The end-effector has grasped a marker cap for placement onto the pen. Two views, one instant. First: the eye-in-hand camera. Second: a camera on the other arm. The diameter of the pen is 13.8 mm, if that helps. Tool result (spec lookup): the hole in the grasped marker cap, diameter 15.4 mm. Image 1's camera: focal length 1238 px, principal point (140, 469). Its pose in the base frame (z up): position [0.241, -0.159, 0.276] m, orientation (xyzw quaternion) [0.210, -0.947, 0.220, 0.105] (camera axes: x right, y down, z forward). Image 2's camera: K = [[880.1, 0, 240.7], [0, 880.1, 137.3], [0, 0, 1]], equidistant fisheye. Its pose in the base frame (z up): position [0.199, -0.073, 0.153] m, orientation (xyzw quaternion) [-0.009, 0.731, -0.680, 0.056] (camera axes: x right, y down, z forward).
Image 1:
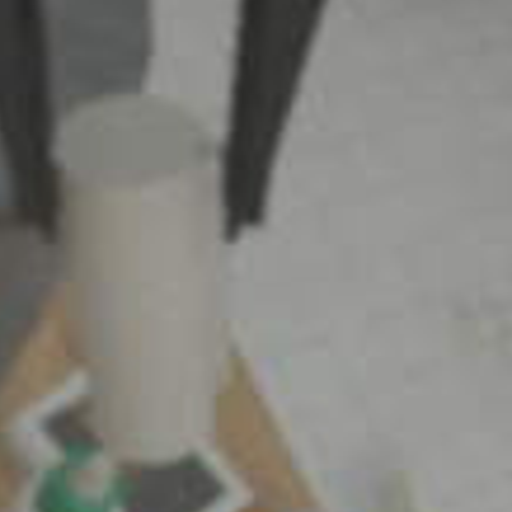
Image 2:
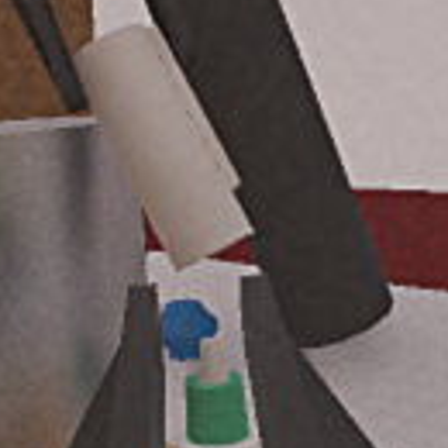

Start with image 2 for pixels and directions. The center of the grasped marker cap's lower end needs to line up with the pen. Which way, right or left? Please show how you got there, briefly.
Leading end at (215, 252), pen at (210, 340)
Gap along the axis ≈ 18.8 mm
Pushed straight on, it lands at (221, 338)
Its miss has a component of 11.4 px right
Scale that way ≈ 4.74 px/mm
Offset = 11.4 / 4.74 = 2.4 mm
=> Left
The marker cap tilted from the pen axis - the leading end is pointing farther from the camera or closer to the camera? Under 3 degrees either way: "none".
Closer
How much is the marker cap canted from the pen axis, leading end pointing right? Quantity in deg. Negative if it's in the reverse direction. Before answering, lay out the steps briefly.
Leading end at (215, 252)
30 mm back along its center line: (148, 125)
If it were straight, that would be at (204, 107)
The difference has a component of 58.0 px left
At about 4.82 px/mm, that's 58.0 / 4.82 = 12.0 mm
Its rear end leans asin(12.0 / 30) = 24° that way, so its leading end points right
=> +24
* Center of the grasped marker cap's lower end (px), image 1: (153, 418)
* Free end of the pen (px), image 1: (103, 461)
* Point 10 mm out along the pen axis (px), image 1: (120, 437)
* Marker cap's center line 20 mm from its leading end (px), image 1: (144, 321)
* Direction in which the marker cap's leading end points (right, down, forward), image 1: [0.07, 0.63, 0.78]
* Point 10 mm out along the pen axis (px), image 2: (206, 294)
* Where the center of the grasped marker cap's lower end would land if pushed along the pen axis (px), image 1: (118, 465)
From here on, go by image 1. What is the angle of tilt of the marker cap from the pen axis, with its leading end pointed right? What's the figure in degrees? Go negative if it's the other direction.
+20
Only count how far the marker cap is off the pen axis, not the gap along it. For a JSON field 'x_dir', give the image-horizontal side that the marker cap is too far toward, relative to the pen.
right
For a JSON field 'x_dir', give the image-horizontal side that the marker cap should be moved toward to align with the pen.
left
